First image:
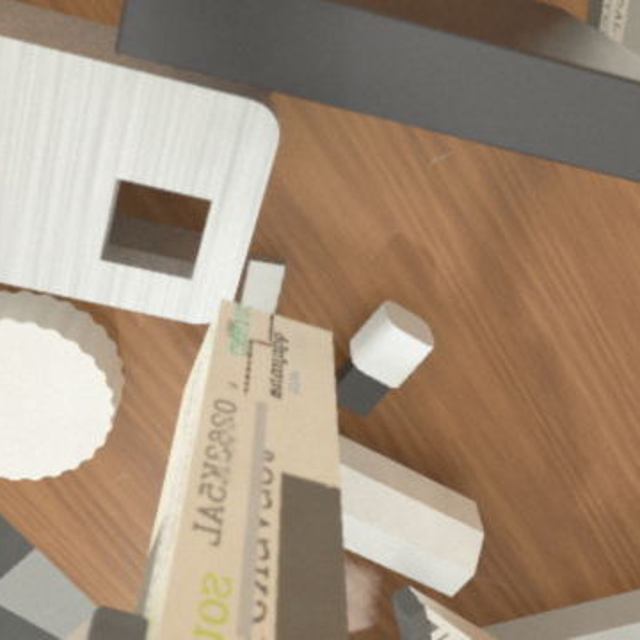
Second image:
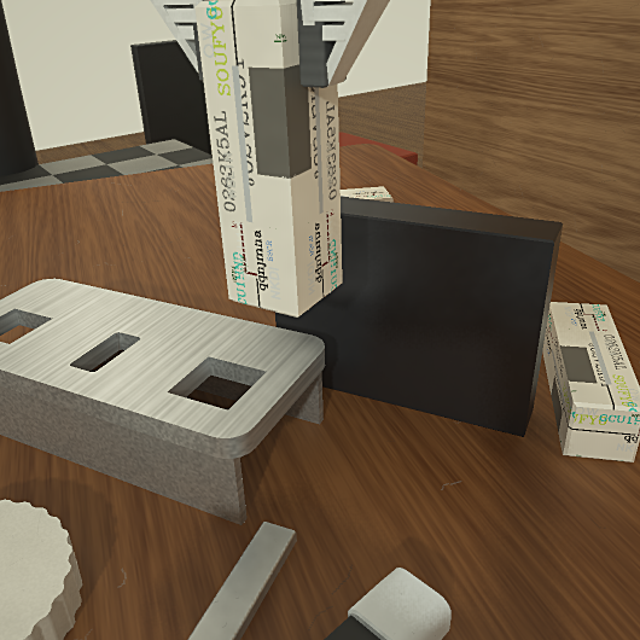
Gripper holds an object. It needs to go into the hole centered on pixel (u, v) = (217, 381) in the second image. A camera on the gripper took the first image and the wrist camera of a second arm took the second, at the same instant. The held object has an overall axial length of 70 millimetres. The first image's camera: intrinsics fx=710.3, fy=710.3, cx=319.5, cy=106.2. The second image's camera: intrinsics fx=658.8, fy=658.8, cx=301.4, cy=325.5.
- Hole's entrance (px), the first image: (155, 230)
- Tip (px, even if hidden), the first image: (258, 356)
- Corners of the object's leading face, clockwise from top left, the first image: (225, 300), (324, 331), (288, 409), (192, 381)
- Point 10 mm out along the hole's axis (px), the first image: (146, 254)
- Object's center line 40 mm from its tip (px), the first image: (239, 557)
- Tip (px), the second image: (286, 294)
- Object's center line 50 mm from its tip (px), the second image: (272, 93)
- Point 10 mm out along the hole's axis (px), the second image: (214, 353)
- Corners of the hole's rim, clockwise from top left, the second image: (166, 392), (208, 356), (266, 371), (228, 410)
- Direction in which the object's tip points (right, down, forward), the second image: [0.05, 0.87, 0.48]
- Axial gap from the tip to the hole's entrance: 35 mm
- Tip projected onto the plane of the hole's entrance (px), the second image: (293, 402)
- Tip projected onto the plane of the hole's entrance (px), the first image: (265, 256)

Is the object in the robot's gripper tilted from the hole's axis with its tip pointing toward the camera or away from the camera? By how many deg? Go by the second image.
Toward, 0.6 degrees

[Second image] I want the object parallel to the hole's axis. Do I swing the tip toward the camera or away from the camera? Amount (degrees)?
Away, 0.6 degrees

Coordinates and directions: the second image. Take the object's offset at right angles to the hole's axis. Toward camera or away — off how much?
15 mm toward the camera.

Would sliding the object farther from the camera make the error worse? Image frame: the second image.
No

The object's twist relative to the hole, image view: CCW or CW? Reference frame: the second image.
CW

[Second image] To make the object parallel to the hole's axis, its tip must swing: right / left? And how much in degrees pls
Left, 0.5 degrees
